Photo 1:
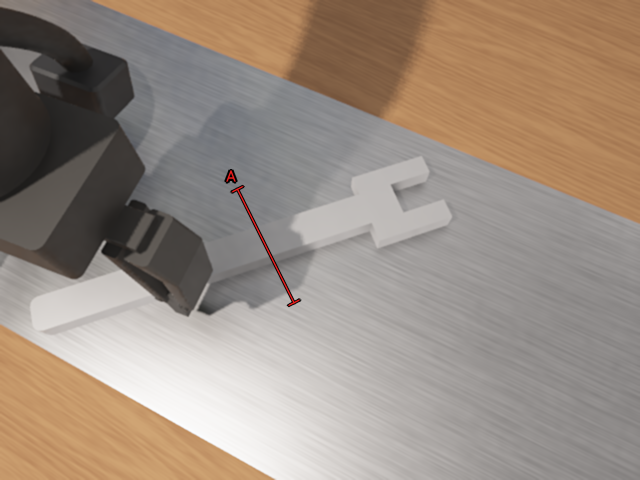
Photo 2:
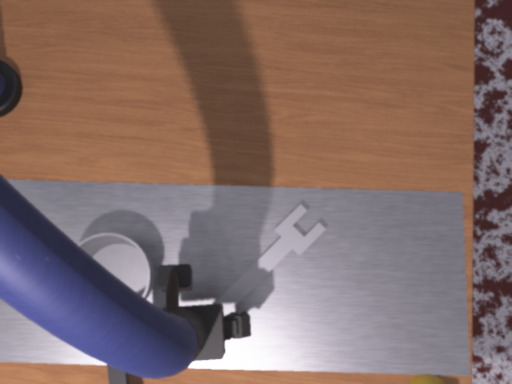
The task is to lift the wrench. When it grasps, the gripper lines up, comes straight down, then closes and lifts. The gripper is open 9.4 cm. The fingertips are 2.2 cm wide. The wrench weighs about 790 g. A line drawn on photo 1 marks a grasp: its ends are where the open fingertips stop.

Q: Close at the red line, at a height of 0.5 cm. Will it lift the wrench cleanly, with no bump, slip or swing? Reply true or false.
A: true
